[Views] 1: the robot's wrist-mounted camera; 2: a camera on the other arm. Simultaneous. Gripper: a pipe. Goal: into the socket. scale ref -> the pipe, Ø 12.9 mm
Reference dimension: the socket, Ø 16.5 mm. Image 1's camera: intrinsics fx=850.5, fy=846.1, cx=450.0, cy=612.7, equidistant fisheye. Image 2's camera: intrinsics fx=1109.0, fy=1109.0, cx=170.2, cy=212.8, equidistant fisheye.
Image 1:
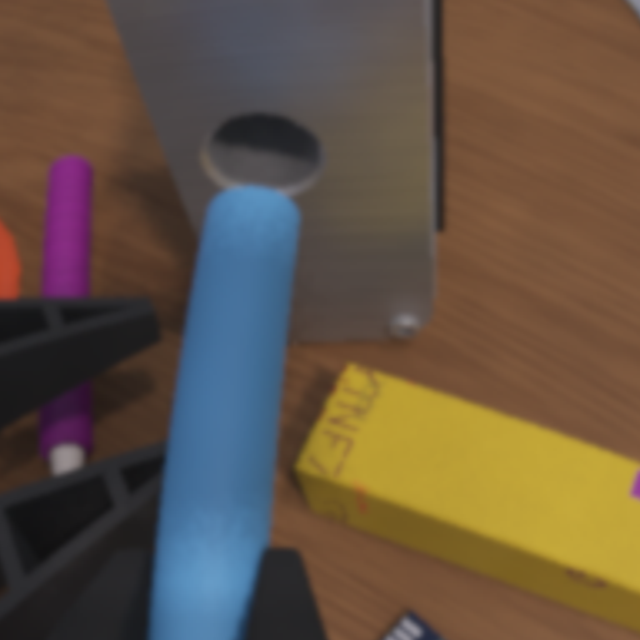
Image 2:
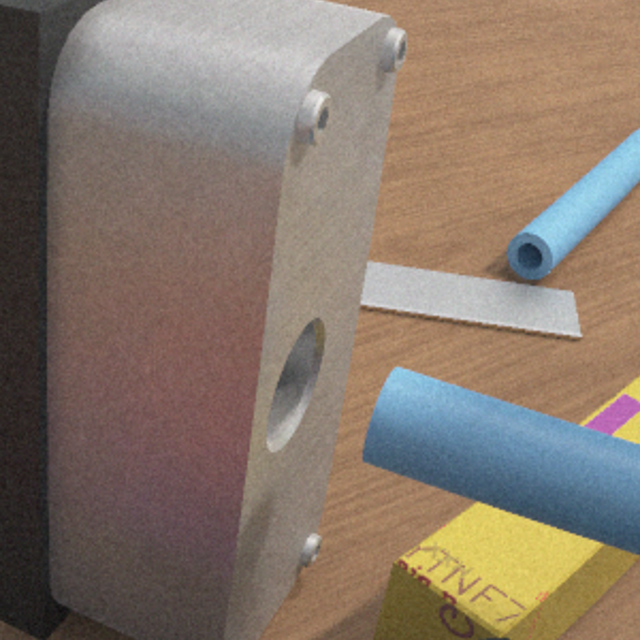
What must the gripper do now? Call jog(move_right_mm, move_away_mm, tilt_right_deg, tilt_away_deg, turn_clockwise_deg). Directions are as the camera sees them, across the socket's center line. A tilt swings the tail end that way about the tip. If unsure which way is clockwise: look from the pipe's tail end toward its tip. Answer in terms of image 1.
jog(0.0, 0.0, 0, 0, 0)
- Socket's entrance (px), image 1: [263, 158]
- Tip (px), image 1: [253, 217]
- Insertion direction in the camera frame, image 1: [0.00, -0.97, 0.25]
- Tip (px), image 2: [381, 414]
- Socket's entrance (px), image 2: [297, 385]
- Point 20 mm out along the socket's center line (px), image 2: [442, 435]
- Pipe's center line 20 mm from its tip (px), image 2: [530, 464]
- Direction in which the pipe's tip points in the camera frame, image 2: [-0.88, -0.27, 0.40]
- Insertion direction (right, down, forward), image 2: [-0.87, -0.27, 0.40]
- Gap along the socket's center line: 11.8 mm
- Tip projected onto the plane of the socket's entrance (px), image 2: [297, 385]
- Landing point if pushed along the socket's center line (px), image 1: [263, 158]
